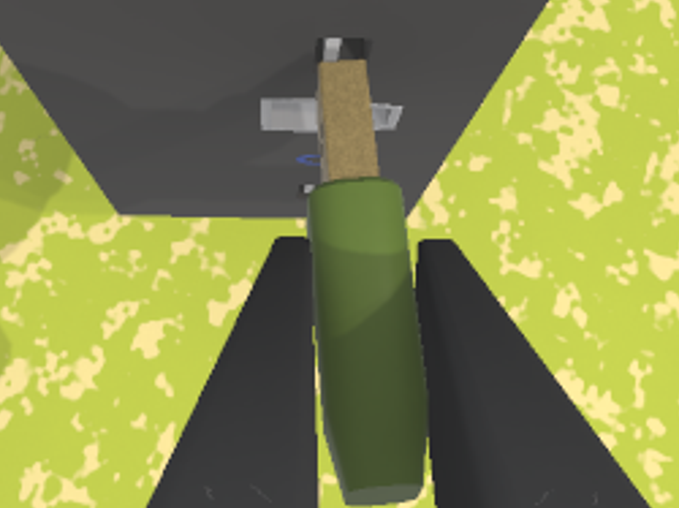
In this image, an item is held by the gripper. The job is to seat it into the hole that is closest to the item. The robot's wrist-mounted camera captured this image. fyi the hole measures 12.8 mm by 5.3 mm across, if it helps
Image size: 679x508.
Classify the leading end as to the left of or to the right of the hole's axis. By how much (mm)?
Left, 0.2 mm

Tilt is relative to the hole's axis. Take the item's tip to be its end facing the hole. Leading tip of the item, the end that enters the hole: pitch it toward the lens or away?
Toward the lens

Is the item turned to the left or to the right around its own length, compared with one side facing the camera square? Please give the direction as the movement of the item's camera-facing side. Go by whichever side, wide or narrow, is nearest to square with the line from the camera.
Right

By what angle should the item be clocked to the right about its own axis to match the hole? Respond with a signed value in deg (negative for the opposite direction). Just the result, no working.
1

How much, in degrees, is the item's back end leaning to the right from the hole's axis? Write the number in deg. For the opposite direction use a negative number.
6

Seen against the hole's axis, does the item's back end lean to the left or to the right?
Right

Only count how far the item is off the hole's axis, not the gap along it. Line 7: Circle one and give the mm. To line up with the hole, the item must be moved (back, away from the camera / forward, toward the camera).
Forward, toward the camera, 1.7 mm

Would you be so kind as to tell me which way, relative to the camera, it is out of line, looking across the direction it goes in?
Away from the camera

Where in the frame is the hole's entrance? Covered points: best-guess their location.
(341,57)

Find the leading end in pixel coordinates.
(339,86)

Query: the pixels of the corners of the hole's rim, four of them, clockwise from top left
(316,37), (373,38), (364,74), (312,73)

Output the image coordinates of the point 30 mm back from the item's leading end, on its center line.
(373,405)

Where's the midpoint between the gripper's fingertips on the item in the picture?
(362,276)

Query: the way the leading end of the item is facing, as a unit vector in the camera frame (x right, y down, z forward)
[-0.08, -0.85, 0.53]

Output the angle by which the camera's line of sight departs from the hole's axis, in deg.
74°

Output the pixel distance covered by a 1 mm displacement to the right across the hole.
10.3

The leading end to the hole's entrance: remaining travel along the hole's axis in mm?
2.5 mm

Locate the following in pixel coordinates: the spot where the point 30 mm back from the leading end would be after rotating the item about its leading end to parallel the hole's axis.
(338,413)

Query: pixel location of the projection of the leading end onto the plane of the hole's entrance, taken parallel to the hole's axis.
(339,61)
